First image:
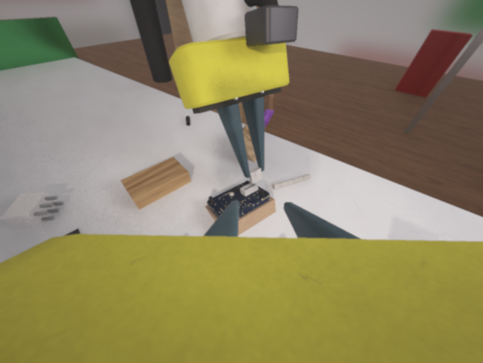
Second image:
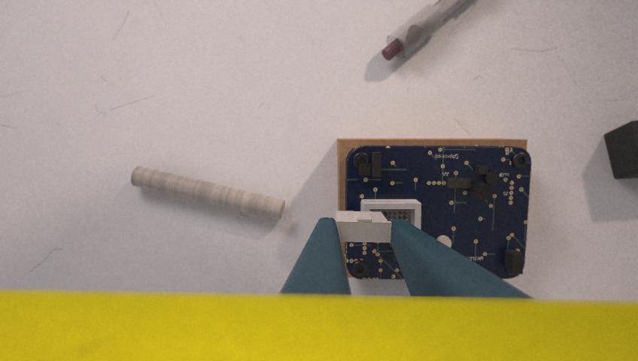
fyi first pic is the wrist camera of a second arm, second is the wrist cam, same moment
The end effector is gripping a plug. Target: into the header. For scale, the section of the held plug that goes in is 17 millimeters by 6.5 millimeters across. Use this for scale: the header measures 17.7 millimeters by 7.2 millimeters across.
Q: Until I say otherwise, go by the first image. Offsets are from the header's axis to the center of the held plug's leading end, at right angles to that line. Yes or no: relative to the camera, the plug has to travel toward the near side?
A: Yes

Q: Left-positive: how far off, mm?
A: -11.8 mm

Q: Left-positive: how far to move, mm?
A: 11.8 mm
